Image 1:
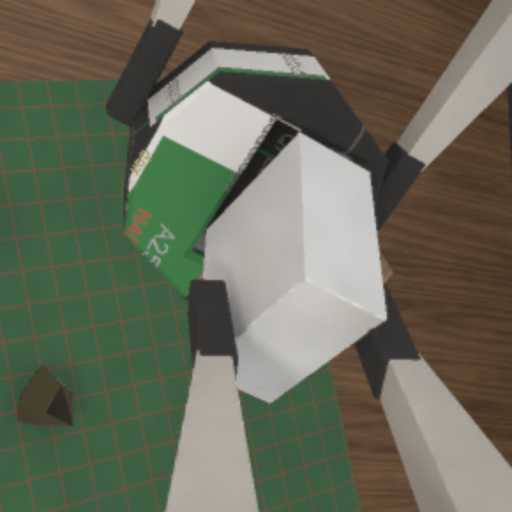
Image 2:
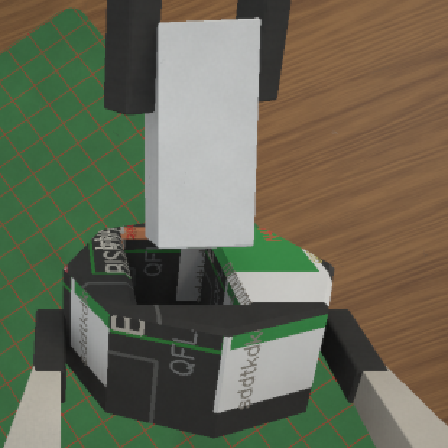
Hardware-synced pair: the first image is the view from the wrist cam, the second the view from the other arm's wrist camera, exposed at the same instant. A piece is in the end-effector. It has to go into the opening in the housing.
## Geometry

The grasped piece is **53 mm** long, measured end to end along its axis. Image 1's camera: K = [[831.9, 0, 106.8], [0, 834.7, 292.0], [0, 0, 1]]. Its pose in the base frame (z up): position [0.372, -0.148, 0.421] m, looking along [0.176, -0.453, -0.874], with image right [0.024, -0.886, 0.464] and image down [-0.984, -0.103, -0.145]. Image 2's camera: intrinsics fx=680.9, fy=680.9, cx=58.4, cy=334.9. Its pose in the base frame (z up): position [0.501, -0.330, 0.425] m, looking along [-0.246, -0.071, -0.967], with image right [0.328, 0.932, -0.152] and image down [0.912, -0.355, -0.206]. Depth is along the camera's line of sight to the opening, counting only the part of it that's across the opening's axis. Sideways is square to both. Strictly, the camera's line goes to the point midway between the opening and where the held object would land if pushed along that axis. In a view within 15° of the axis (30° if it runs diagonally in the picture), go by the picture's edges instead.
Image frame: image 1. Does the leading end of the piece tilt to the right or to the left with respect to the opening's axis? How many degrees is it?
right, 13 degrees

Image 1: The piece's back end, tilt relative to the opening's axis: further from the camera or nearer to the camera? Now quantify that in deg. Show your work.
Leading end at (283, 201)
50 mm back along its center line: (285, 337)
If it were straight, that would be at (320, 292)
The difference has a component of 37.0 px further from the camera
At about 3.41 px/mm, that's 37.0 / 3.41 = 10.9 mm
Its back end leans asin(10.9 / 50) = 13° that way, so its leading end points nearer to the camera
So: further, 13 degrees

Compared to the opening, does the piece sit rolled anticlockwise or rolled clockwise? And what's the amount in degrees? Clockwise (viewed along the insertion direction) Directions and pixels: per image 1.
clockwise, 3 degrees

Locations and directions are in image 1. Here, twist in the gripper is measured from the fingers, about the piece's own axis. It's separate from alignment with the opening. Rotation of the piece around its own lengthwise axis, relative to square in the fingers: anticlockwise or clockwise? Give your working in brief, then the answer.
Across its leading end, its midline runs from (251, 184) to (315, 218)
Square in the fingers, that would run from (244, 198) to (323, 205)
So it's rolled about 29° clockwise
So: clockwise

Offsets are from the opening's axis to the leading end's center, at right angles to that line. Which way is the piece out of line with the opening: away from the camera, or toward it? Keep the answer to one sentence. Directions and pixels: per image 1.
It is out of line toward the camera.

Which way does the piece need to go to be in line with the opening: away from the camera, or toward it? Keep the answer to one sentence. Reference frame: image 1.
It needs to go away from the camera.

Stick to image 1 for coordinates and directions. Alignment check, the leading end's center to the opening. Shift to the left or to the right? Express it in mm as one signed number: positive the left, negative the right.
3.9

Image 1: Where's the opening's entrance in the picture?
(272, 210)

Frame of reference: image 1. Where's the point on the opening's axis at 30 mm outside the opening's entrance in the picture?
(290, 258)

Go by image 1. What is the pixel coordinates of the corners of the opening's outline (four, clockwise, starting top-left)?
(277, 120), (358, 163), (267, 289), (191, 254)

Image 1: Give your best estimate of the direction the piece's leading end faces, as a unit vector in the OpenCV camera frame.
[0.13, -0.74, 0.66]

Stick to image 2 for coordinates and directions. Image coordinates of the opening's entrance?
(176, 263)

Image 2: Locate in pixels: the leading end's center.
(193, 241)

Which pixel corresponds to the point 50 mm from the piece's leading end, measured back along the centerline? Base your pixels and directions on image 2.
(195, 52)

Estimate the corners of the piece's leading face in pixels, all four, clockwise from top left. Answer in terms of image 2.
(146, 237), (219, 235), (251, 246), (159, 248)

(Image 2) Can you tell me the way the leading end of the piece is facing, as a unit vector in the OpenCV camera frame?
[0.03, 0.98, 0.21]

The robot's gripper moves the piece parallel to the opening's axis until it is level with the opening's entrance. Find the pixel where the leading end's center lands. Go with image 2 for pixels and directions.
(189, 274)

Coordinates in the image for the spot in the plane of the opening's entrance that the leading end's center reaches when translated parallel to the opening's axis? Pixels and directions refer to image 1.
(278, 187)
